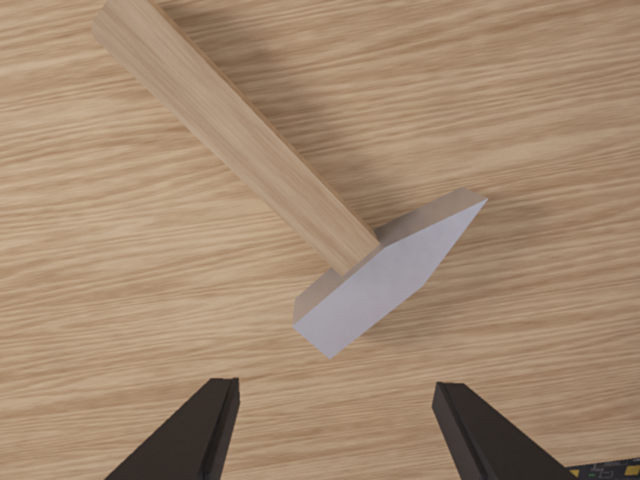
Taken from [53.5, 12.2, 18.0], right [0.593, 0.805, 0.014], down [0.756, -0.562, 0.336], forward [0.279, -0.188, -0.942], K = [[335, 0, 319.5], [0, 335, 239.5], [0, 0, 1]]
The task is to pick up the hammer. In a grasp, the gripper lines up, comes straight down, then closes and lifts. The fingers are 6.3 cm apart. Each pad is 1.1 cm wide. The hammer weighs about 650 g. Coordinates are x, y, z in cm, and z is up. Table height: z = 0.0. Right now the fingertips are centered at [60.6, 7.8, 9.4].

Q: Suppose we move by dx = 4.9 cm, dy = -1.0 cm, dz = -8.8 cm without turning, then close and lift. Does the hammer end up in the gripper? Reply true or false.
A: false
